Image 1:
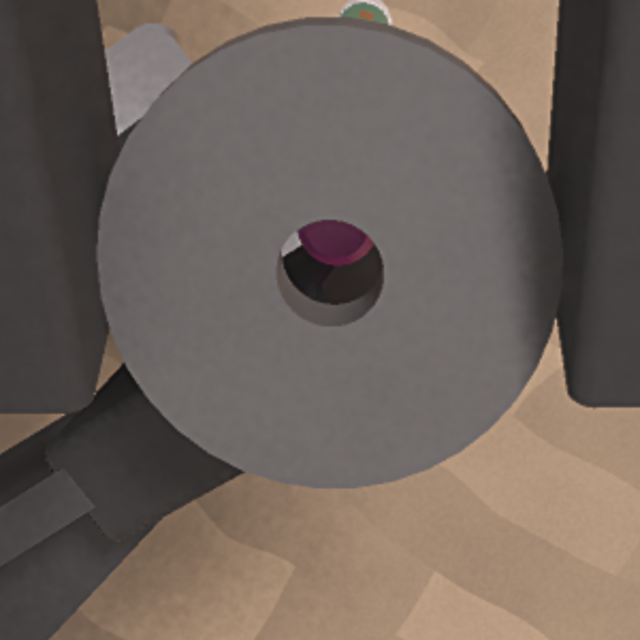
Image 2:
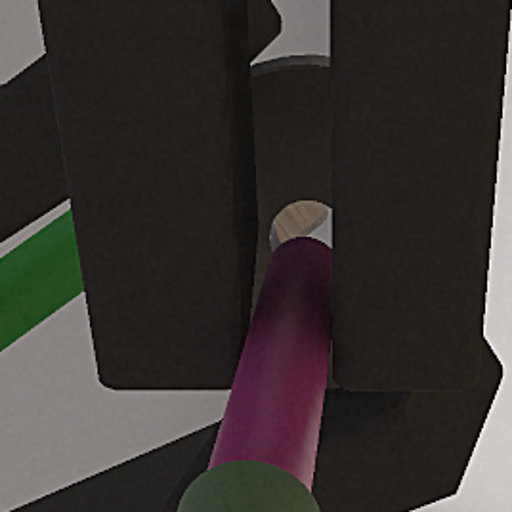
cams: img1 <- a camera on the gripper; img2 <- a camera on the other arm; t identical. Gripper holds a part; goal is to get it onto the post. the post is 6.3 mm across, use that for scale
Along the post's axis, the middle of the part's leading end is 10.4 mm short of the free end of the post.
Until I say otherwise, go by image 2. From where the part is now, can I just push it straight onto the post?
Yes. It's lined up and straight, so slide it straight on.
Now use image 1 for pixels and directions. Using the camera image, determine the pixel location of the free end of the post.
(336, 226)
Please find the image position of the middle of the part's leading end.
(333, 254)
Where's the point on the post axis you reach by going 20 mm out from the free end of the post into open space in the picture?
(326, 299)
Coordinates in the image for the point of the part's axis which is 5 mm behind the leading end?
(330, 272)
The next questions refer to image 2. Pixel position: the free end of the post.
(304, 269)
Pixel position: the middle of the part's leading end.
(308, 239)
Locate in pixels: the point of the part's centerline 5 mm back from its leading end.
(311, 223)
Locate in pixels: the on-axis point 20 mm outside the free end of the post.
(318, 207)
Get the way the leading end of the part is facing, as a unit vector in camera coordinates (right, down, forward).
[-0.04, 0.50, -0.87]
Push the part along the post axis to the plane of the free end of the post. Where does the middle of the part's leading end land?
(300, 273)
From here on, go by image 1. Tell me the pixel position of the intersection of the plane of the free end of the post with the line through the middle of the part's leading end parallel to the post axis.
(337, 219)
